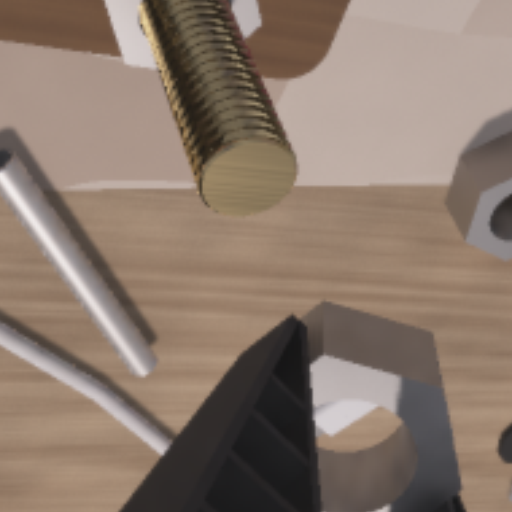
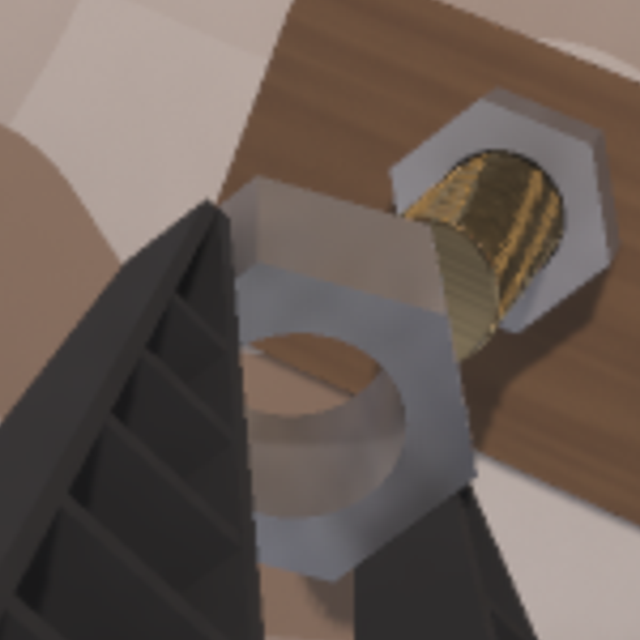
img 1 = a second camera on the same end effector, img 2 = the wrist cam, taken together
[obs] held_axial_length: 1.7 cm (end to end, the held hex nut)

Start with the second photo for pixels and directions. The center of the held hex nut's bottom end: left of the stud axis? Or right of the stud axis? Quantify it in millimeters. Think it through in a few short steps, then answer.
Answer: Leading end at [293, 329], stud at [423, 294]
Gap along the axis ≈ 49.1 mm
Pushed straight on, it lands at [394, 242]
Its miss has a component of 29.0 px left
Scale that way ≈ 7.7 px/mm
Offset = 29.0 / 7.7 = 3.8 mm
Answer: 3.8 mm left

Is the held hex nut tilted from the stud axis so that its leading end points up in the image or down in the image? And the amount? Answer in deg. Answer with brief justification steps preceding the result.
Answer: Leading end at [293, 329]
10 mm back along its center line: [295, 385]
If it were straight, that would be at [266, 352]
The difference has a component of 33.3 px down in the image
At about 10.09 px/mm, that's 33.3 / 10.09 = 3.3 mm
Its tail end leans asin(3.3 / 10) = 19° that way, so its leading end points up in the image
Answer: 19 deg up

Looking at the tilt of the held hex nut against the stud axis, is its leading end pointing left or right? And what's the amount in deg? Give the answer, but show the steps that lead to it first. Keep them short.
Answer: Leading end at [293, 329]
10 mm back along its center line: [295, 385]
If it were straight, that would be at [266, 352]
The difference has a component of 26.2 px right
At about 9.79 px/mm, that's 26.2 / 9.79 = 2.7 mm
Its tail end leans asin(2.7 / 10) = 16° that way, so its leading end points left
Answer: 16 deg left

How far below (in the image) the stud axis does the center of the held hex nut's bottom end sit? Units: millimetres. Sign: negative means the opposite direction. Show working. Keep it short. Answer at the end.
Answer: Leading end at [293, 329], stud at [423, 294]
Gap along the axis ≈ 49.1 mm
Pushed straight on, it lands at [394, 242]
Its miss has a component of 50.6 px up in the image
Scale that way ≈ 7.82 px/mm
Offset = 50.6 / 7.82 = 6.5 mm
Answer: -6.5
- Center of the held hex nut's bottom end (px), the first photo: [346, 397]
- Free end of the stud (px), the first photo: [249, 180]
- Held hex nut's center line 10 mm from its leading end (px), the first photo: [347, 432]
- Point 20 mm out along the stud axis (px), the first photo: [276, 253]
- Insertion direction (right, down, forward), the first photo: [-0.32, -0.61, 0.72]
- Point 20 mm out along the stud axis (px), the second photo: [389, 330]
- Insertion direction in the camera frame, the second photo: [0.24, -0.02, 0.97]
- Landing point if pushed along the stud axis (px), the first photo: [269, 201]

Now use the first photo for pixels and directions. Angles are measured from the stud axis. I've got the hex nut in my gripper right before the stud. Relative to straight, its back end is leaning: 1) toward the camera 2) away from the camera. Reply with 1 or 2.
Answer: 1

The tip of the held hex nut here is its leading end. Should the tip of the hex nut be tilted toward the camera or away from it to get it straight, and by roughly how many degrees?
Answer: Toward the camera, 23°
